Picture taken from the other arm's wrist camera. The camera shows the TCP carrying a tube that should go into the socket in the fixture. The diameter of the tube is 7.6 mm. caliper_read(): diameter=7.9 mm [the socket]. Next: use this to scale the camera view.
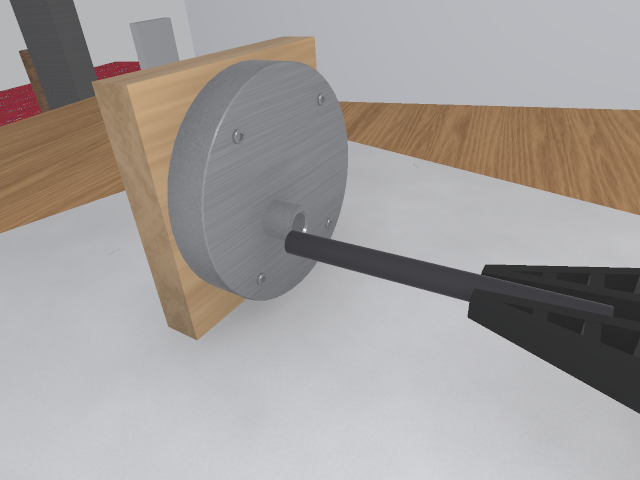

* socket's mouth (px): (300, 225)
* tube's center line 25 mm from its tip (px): (362, 259)
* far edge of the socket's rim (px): (306, 226)
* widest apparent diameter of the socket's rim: 24 px
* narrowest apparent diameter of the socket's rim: 13 px
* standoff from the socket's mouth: 0.11 cm
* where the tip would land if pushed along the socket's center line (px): (288, 241)
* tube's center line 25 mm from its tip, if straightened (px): (360, 261)

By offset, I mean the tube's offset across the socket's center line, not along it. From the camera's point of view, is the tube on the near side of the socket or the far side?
The near side.

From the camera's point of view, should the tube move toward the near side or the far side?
Toward the far side.

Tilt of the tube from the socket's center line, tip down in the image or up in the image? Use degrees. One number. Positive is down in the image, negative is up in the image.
+1

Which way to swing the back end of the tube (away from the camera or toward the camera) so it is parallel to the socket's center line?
toward

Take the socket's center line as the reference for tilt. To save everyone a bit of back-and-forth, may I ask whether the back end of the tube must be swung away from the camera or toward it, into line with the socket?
Toward
